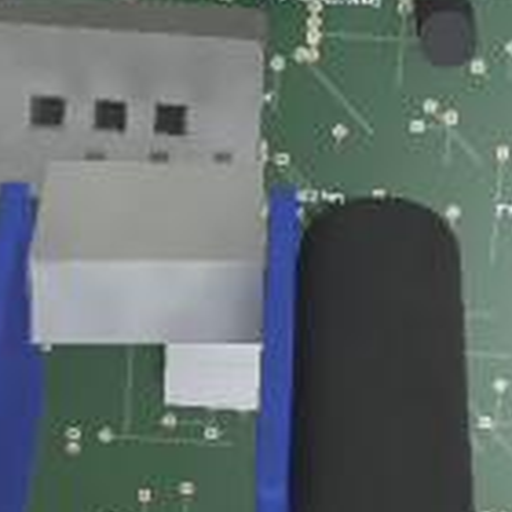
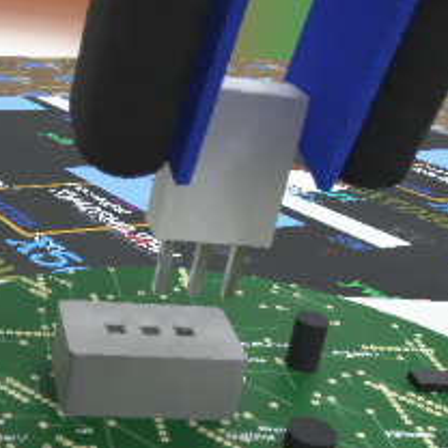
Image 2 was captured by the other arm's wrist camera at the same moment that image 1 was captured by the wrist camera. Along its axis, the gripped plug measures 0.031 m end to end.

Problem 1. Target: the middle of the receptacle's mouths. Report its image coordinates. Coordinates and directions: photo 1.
(108, 116)

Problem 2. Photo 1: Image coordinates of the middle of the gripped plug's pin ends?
(160, 160)

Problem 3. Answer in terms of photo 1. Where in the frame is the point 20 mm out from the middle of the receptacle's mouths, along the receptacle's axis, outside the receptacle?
(83, 197)

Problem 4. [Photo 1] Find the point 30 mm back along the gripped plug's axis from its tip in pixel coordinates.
(148, 301)

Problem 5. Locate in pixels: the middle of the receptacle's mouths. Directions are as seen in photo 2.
(150, 329)

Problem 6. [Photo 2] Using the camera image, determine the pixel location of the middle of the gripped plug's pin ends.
(192, 293)

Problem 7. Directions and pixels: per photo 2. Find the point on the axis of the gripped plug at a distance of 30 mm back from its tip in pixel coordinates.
(241, 88)

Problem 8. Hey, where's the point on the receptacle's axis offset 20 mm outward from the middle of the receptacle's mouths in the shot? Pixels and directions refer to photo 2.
(172, 201)

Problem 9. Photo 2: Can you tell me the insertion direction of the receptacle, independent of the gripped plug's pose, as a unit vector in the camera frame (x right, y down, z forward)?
[-0.10, 0.92, 0.39]

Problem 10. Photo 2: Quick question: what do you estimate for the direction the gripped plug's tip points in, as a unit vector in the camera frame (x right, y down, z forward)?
[-0.15, 0.91, 0.38]

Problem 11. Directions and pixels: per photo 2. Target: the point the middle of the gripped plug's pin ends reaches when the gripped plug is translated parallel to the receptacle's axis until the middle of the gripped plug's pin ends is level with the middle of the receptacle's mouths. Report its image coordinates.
(185, 334)

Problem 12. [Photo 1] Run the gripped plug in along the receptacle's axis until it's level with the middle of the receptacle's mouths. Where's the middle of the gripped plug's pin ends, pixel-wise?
(166, 134)

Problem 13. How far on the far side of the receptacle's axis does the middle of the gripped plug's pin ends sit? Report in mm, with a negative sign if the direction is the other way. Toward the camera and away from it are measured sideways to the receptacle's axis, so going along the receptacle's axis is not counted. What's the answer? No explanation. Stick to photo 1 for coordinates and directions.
0

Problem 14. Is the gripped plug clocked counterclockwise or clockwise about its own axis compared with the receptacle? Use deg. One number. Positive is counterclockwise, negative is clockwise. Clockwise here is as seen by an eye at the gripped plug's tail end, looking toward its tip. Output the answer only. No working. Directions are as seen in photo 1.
2.9
